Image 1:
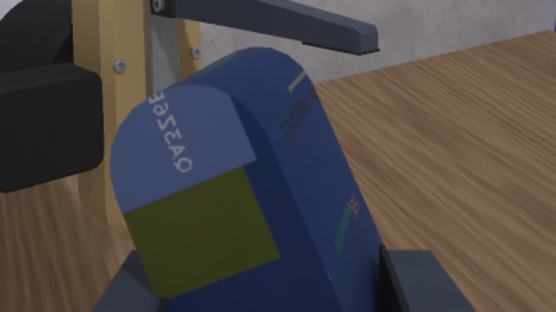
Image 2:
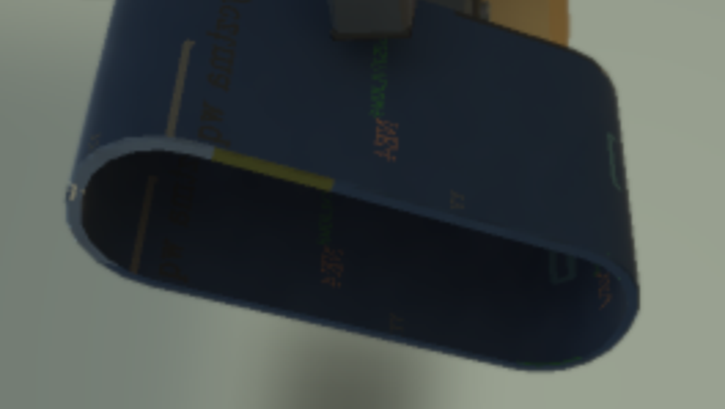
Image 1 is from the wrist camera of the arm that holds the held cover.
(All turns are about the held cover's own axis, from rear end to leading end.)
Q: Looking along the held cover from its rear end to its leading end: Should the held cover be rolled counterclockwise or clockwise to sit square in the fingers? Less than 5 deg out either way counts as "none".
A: Clockwise
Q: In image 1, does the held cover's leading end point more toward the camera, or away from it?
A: Away
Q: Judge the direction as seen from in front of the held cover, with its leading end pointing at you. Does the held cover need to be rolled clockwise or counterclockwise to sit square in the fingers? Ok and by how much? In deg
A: Counterclockwise, 25 deg
